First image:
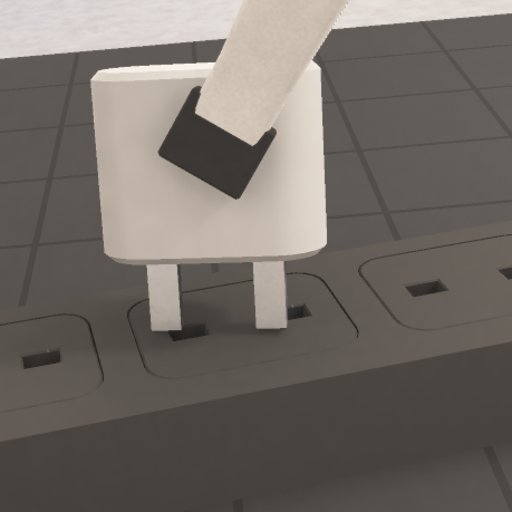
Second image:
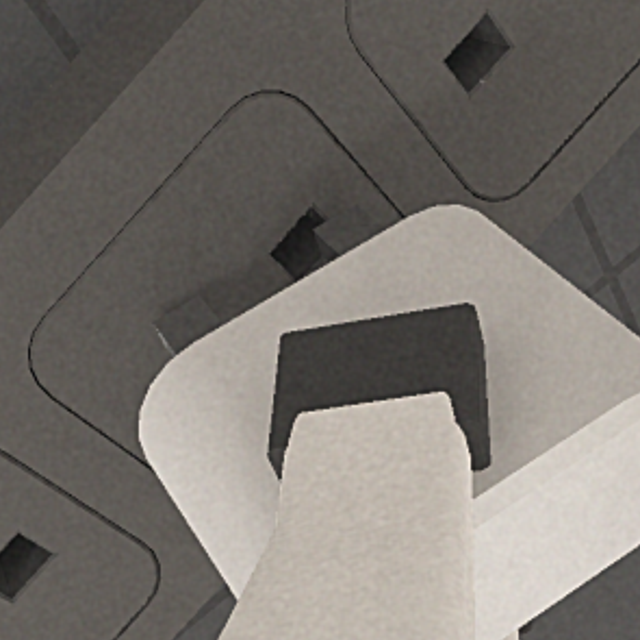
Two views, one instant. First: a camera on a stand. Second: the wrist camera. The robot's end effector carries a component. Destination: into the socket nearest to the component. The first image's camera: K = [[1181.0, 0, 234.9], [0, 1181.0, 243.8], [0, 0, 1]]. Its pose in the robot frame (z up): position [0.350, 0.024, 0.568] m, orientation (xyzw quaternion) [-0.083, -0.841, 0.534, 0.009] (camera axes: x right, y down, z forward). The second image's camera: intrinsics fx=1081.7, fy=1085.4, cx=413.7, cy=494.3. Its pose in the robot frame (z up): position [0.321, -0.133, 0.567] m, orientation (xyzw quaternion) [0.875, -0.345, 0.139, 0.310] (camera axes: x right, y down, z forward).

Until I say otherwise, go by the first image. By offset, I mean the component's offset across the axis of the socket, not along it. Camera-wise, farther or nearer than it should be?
Nearer
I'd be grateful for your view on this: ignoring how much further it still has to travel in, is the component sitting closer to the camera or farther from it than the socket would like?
closer
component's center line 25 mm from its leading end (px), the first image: (213, 211)
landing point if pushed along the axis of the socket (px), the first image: (220, 331)
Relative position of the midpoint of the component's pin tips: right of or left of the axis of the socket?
left
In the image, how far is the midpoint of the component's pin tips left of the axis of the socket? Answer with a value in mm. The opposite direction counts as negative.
4
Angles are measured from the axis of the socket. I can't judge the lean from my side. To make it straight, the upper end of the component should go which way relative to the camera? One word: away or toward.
toward
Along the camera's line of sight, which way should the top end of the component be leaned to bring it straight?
Toward the camera
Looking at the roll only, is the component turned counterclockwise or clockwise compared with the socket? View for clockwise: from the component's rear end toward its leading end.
clockwise
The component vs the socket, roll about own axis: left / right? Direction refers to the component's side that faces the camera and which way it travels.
left
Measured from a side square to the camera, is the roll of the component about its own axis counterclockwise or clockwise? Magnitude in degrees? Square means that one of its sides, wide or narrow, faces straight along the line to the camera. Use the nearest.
8° clockwise
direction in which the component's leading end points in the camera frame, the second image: [-0.52, -0.59, 0.61]
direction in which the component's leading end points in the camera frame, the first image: [0.05, 0.97, 0.22]
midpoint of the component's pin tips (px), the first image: (220, 328)
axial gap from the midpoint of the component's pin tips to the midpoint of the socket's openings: 1 mm
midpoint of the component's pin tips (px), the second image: (260, 272)
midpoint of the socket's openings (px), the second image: (245, 313)
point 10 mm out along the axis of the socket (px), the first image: (236, 279)
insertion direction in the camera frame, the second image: [-0.46, -0.45, 0.77]
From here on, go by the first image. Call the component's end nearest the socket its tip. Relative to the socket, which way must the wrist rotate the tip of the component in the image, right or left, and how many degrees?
Right, 2 degrees
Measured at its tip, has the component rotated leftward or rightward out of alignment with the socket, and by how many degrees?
Leftward, 2°
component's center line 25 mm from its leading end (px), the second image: (363, 384)
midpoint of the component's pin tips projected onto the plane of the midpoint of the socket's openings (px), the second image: (258, 271)
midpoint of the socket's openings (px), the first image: (239, 321)
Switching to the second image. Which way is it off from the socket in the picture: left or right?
Right
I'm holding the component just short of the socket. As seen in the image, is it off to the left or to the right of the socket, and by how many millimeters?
To the right, 2 mm
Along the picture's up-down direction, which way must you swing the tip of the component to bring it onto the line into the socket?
Downward
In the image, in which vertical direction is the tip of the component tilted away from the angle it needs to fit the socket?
Up
